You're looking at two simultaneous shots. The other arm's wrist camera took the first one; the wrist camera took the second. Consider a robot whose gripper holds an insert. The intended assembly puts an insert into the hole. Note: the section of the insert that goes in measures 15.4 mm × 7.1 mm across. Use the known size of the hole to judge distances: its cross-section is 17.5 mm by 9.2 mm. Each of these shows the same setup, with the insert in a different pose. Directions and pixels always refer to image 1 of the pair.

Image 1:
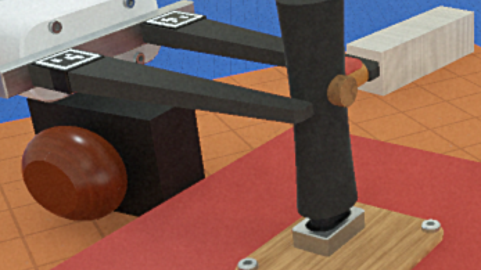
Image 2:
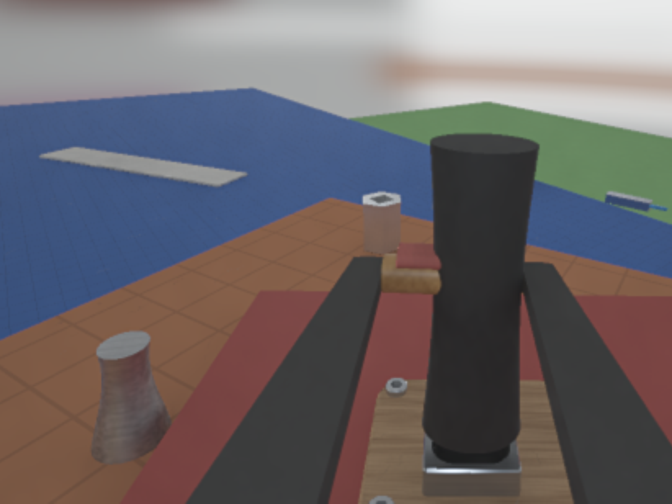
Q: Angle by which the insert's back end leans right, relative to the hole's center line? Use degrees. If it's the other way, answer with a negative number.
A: 0

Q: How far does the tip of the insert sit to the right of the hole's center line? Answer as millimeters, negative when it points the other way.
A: 0.2

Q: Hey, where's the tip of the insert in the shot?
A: [329, 217]

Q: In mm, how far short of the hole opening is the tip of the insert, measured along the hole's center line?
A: 0.2 mm

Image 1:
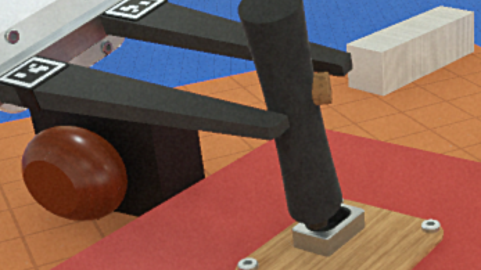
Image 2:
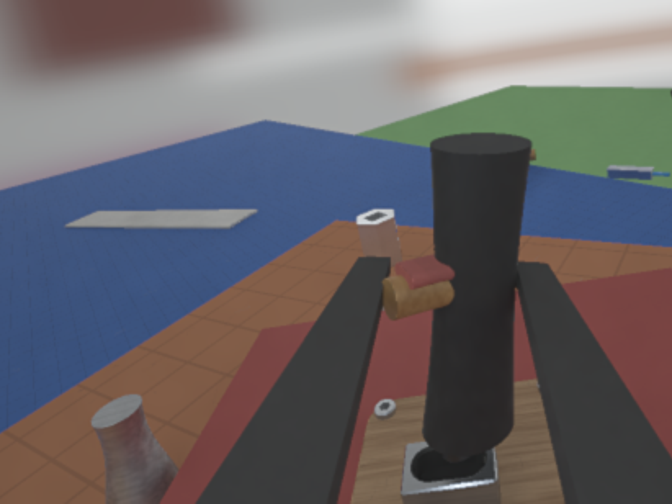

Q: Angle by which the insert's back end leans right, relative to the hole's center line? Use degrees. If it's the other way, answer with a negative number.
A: -6

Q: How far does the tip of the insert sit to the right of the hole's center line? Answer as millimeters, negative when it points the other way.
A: -3.3

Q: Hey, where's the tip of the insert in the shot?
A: [318, 215]

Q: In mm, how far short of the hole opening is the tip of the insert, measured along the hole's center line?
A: 3.9 mm

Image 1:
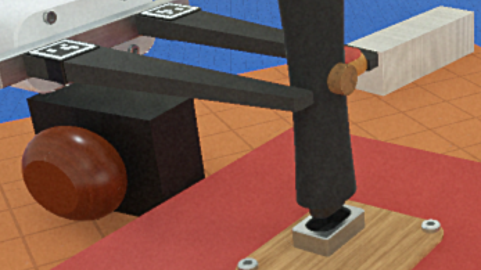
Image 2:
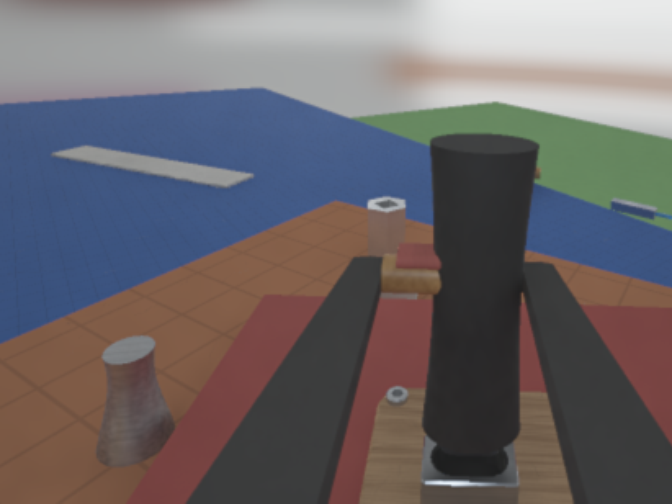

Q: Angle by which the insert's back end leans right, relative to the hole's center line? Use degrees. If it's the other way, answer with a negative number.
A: 0

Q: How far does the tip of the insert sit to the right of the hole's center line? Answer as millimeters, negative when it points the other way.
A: 0.0

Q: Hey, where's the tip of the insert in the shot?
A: [327, 208]

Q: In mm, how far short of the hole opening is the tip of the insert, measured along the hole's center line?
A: 3.8 mm

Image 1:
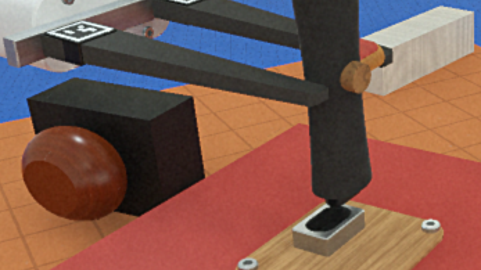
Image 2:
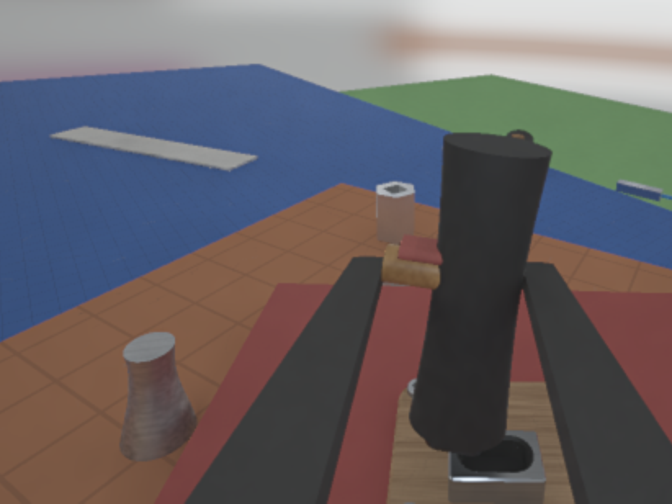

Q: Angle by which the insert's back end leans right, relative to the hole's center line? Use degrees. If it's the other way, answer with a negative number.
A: -1

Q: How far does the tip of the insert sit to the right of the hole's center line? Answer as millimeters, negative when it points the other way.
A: 5.5

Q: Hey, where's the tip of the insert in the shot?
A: [343, 196]

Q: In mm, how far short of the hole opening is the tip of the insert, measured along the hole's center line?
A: 3.6 mm

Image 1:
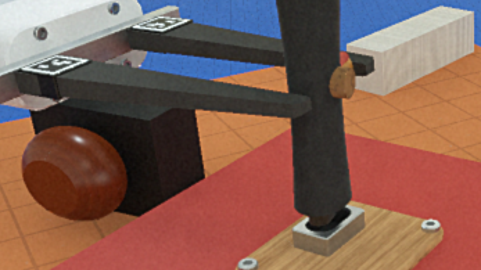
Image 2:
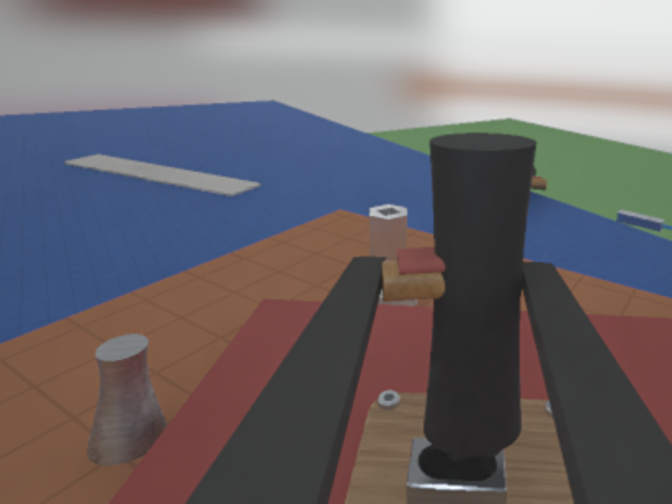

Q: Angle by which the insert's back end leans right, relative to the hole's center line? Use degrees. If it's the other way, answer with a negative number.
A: 0

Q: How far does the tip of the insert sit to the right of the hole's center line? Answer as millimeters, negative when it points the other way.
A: -1.3

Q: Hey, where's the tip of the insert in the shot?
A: [324, 215]

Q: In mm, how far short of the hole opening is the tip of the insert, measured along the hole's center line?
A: 3.1 mm

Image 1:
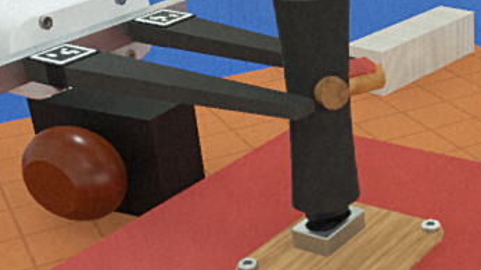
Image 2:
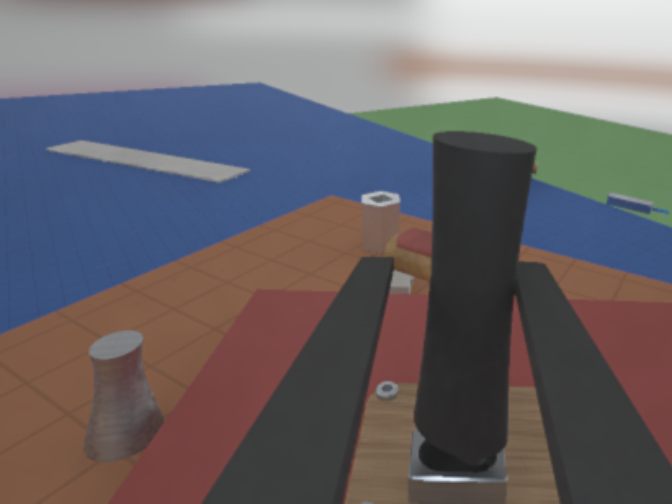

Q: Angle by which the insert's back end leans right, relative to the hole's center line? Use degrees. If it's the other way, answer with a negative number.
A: 0

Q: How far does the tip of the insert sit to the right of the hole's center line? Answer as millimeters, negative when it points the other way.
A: -0.3

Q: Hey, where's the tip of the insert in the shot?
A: [327, 212]

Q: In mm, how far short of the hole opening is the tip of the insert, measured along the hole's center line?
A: 2.1 mm
